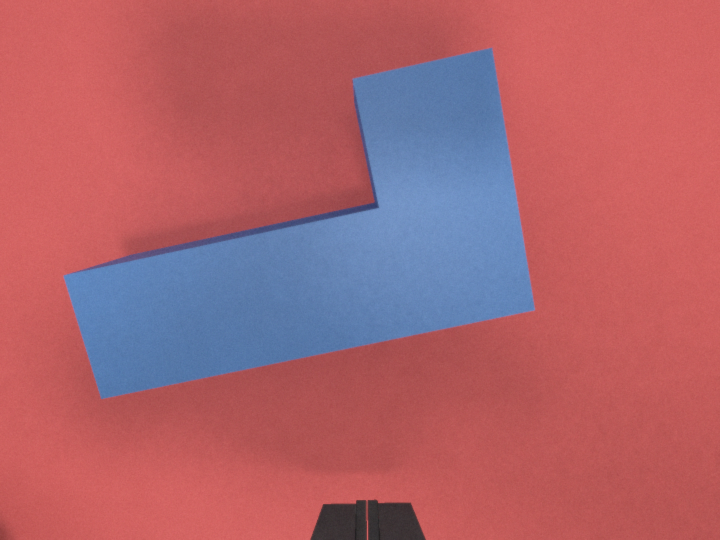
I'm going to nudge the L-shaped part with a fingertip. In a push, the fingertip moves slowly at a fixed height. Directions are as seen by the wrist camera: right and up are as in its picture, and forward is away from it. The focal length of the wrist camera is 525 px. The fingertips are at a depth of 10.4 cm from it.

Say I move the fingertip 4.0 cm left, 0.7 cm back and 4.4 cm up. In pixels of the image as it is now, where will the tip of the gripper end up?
(148, 303)

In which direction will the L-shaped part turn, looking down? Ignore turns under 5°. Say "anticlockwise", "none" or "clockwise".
clockwise

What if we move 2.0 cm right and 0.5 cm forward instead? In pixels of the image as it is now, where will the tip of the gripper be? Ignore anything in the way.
(465, 513)

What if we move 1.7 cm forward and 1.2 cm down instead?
(366, 538)
